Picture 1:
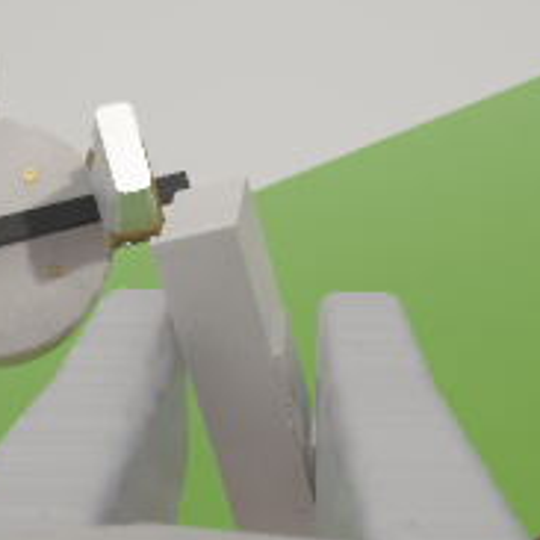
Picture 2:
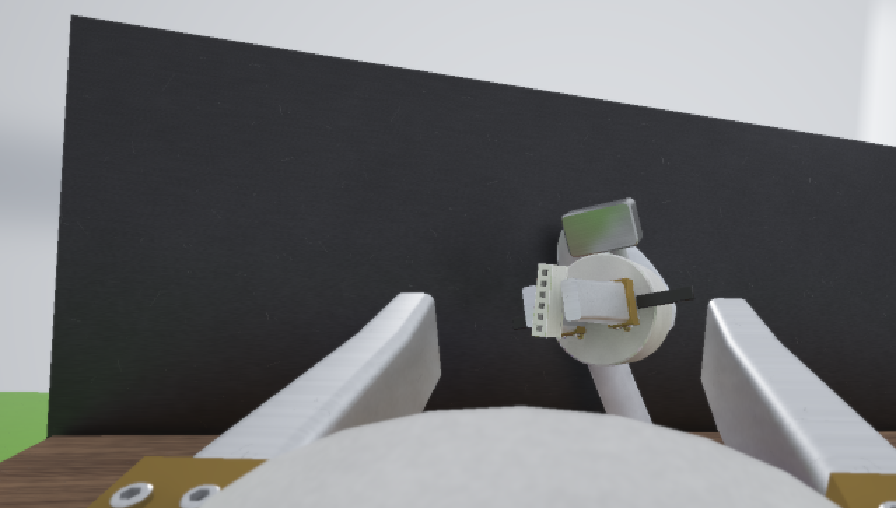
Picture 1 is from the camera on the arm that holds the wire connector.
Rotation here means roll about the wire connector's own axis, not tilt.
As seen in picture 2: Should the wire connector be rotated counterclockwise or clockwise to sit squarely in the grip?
Counterclockwise

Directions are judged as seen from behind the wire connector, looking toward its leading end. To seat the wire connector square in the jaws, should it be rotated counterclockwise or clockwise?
Clockwise

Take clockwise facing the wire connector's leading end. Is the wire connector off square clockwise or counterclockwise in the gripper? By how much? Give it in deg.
Clockwise, 15.0°

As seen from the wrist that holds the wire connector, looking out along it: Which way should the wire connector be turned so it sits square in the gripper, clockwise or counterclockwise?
Clockwise
